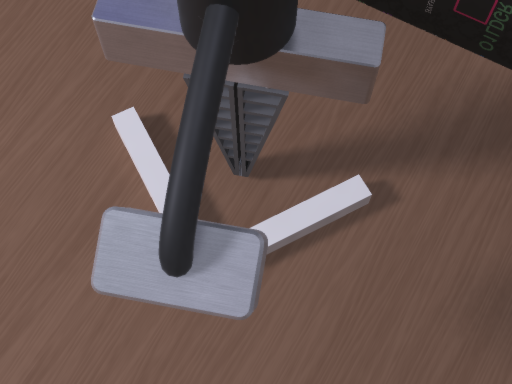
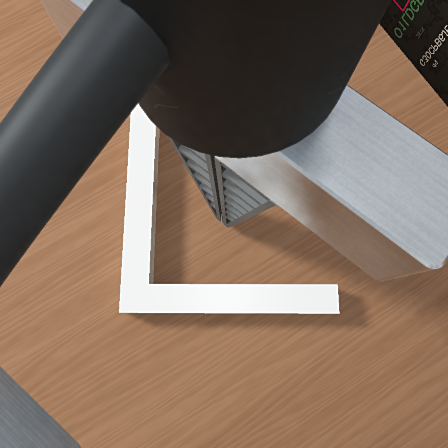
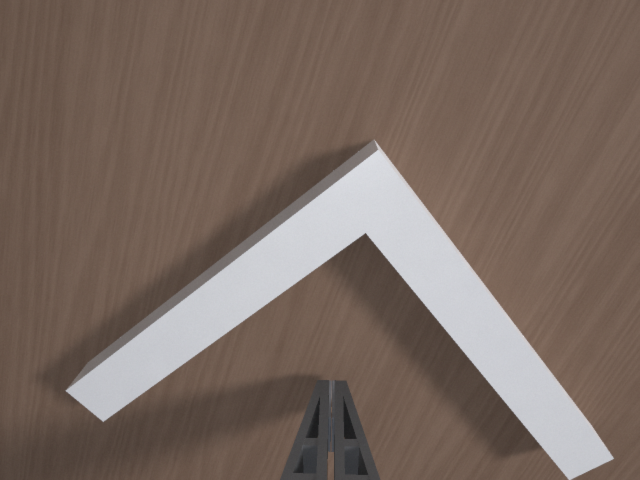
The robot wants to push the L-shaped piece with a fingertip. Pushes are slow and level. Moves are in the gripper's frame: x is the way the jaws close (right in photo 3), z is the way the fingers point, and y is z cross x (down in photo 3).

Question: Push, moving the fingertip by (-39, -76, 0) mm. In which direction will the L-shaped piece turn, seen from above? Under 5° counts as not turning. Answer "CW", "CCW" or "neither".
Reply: CW
